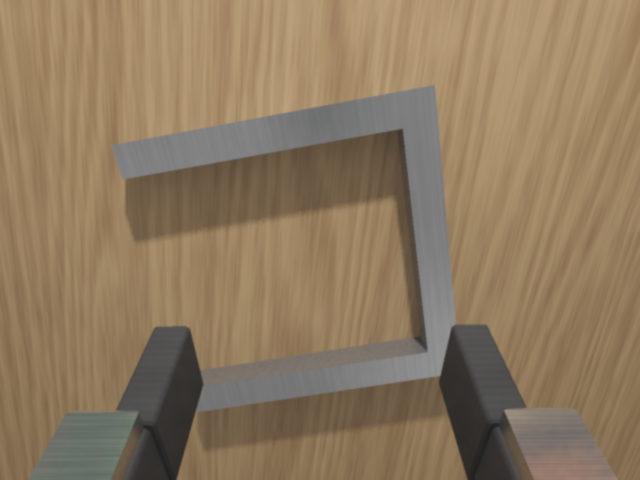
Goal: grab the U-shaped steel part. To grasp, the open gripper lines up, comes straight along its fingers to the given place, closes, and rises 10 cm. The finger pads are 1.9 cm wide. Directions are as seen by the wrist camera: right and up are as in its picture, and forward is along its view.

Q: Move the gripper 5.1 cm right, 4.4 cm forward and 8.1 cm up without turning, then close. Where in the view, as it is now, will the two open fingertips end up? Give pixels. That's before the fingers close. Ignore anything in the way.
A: (373, 98) and (546, 97)

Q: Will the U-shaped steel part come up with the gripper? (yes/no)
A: no
